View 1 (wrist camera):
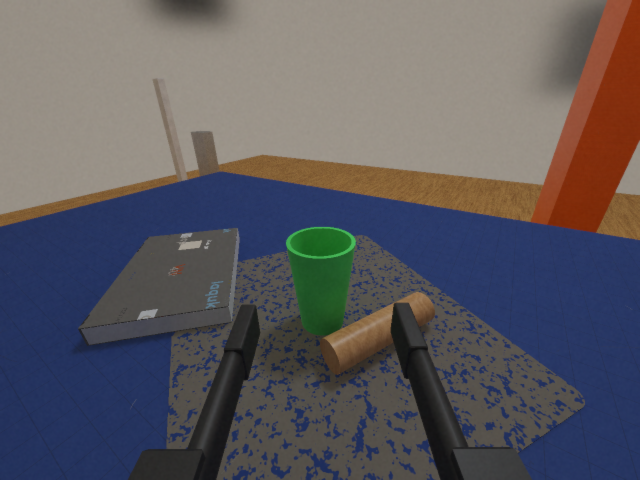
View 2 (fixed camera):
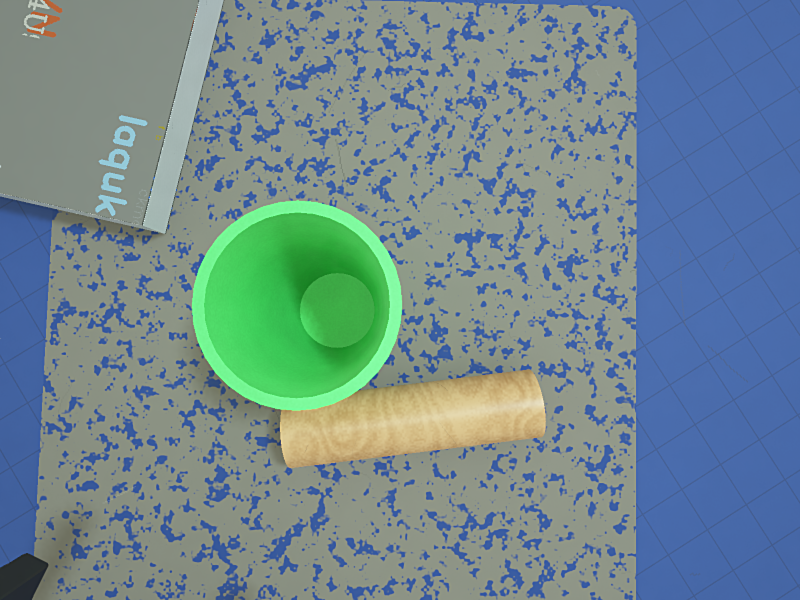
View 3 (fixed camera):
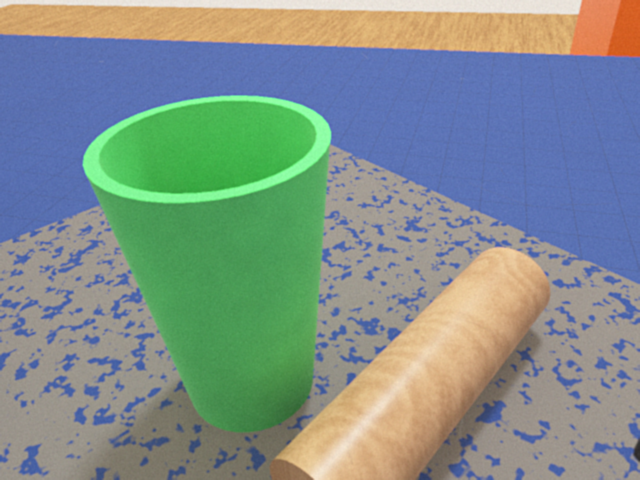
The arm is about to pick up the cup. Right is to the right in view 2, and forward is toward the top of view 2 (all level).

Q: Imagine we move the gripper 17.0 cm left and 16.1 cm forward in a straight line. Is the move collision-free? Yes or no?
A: Yes
